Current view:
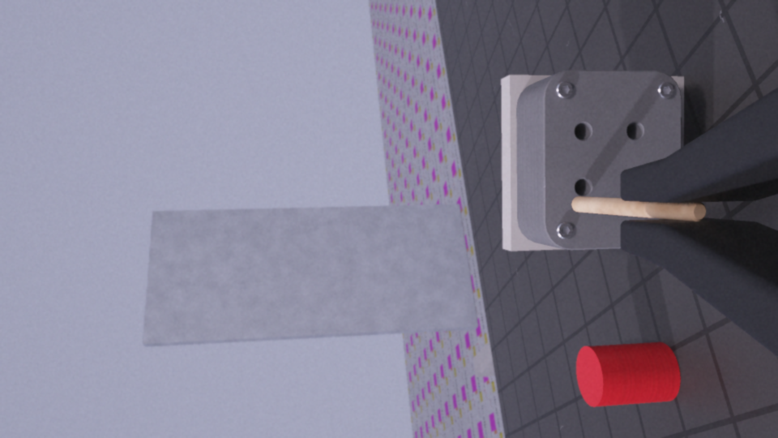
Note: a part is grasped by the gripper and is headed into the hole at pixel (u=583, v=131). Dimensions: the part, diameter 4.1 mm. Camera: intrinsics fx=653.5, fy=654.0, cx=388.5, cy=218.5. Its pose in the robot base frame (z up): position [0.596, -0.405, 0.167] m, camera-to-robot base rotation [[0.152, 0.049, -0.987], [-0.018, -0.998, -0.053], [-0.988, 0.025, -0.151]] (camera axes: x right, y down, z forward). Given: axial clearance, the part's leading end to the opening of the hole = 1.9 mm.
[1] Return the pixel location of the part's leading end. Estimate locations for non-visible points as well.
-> (577,204)

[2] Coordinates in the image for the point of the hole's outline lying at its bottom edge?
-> (583,140)

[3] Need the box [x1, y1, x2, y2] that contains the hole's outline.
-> [575, 122, 591, 139]

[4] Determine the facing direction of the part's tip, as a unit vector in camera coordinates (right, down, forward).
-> [-0.30, -0.06, 0.95]

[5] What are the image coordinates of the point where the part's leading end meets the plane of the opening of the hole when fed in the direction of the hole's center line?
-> (574,203)

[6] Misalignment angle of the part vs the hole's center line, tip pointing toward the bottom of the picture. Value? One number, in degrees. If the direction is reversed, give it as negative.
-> -1

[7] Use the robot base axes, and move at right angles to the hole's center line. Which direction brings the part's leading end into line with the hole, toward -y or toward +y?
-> +y

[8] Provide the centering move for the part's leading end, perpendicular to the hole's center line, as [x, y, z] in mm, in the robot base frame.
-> [0.0, 19.5, -2.6]

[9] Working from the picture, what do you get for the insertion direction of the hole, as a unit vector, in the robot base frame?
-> [-1.00, 0.00, 0.00]

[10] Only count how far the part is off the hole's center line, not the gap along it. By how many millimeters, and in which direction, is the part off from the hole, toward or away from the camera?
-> 3.6 mm toward the camera

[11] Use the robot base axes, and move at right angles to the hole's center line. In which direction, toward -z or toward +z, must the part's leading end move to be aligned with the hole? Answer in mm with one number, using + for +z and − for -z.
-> -2.6

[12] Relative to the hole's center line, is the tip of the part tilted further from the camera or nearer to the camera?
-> nearer

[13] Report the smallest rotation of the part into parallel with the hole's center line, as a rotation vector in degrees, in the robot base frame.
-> [0, -9, 1]

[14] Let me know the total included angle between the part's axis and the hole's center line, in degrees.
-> 9°
